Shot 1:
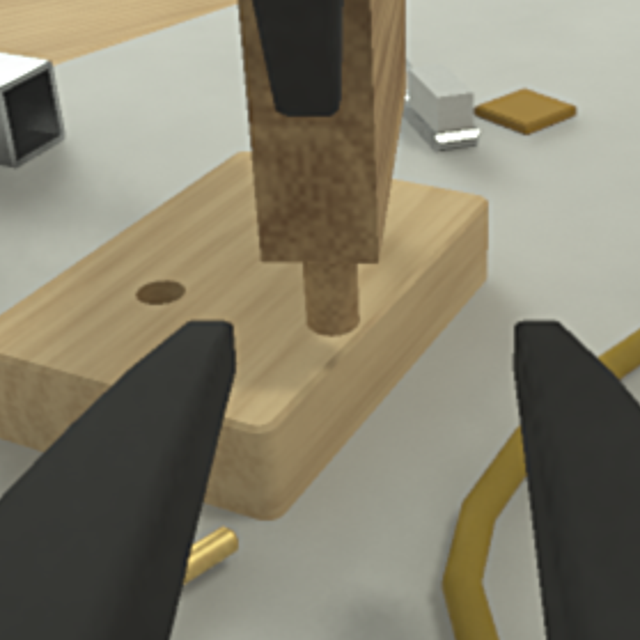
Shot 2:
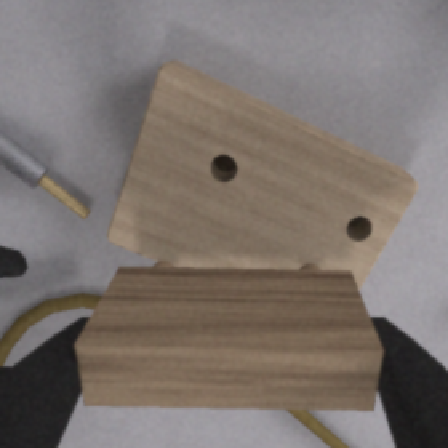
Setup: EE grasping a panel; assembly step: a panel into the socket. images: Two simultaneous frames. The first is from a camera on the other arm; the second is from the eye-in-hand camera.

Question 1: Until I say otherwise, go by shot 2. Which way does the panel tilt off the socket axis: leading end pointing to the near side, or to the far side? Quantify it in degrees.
0 degrees

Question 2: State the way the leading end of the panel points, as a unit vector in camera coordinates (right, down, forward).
[0.00, -0.49, 0.87]

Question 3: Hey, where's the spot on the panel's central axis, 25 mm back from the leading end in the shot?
(234, 307)

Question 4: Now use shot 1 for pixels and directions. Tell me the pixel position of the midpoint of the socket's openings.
(235, 234)

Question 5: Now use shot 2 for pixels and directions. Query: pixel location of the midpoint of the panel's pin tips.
(236, 273)

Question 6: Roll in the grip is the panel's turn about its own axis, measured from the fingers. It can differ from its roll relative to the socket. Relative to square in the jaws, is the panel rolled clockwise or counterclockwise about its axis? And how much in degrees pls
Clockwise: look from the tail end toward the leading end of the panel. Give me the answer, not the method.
1 degree clockwise

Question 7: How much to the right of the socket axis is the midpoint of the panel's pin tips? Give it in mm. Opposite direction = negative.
-19

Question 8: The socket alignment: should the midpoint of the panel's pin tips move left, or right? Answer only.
Right

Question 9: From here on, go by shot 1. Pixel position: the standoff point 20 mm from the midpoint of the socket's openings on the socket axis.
(224, 128)

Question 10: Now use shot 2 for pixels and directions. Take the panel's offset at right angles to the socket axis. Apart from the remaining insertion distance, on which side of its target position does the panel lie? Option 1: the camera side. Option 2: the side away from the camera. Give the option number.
2

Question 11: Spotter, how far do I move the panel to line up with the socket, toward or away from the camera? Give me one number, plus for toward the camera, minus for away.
+21 mm

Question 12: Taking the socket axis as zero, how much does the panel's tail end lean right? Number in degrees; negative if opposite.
0

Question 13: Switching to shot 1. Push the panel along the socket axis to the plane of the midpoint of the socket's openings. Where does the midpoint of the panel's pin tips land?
(349, 282)

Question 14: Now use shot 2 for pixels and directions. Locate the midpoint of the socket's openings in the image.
(293, 199)

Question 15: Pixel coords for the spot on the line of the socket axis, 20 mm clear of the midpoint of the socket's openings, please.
(297, 219)

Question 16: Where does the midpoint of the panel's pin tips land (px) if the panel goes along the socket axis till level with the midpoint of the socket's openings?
(237, 266)

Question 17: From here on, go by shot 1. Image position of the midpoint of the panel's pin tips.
(348, 252)

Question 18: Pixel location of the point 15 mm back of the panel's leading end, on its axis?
(344, 167)

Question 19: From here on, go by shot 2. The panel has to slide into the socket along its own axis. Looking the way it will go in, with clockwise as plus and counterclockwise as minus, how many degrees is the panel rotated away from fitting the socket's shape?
-22°

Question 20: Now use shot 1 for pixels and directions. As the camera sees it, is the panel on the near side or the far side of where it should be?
the near side
